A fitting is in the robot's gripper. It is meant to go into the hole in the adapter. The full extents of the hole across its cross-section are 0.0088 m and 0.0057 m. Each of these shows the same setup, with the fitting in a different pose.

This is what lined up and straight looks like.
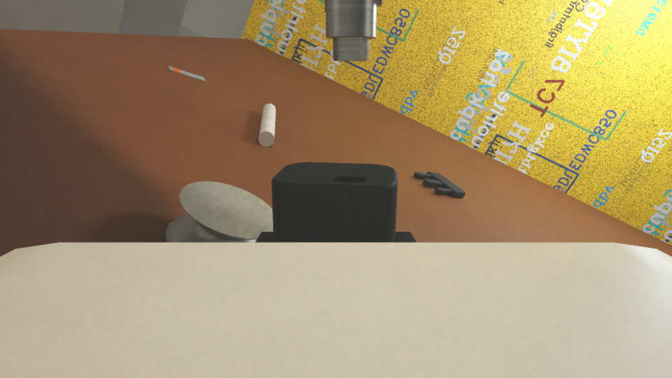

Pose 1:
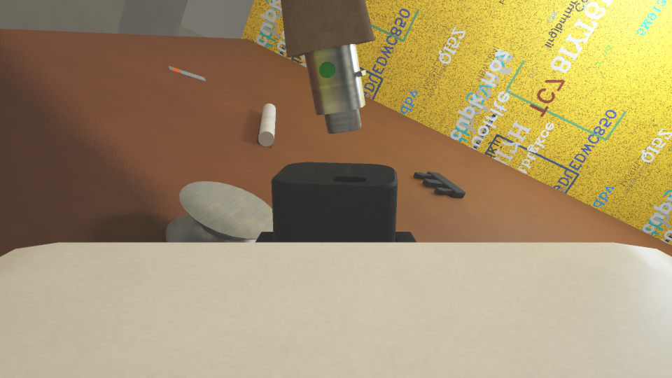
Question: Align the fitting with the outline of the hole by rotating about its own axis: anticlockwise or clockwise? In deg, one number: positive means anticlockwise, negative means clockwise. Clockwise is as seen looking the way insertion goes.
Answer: 8
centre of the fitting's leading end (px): x=344, y=130
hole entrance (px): x=349, y=179
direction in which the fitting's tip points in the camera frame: [0.18, 0.94, 0.28]

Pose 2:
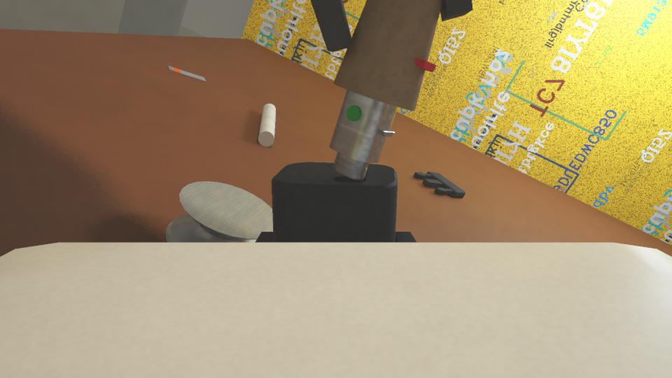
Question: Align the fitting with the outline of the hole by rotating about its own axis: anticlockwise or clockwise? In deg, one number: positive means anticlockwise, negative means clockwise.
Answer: 30
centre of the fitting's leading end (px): x=347, y=173
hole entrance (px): x=349, y=179
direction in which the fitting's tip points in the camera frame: [-0.30, 0.91, 0.28]

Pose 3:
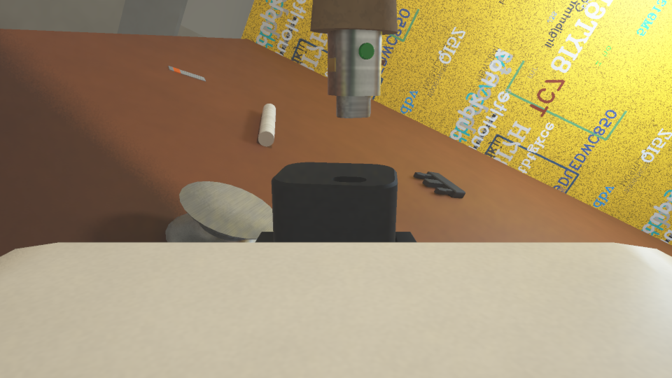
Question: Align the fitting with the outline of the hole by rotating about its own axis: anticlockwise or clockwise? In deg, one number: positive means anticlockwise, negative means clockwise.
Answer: -32
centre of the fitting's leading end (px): x=353, y=116
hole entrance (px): x=349, y=179
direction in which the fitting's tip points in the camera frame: [-0.01, 0.97, 0.26]
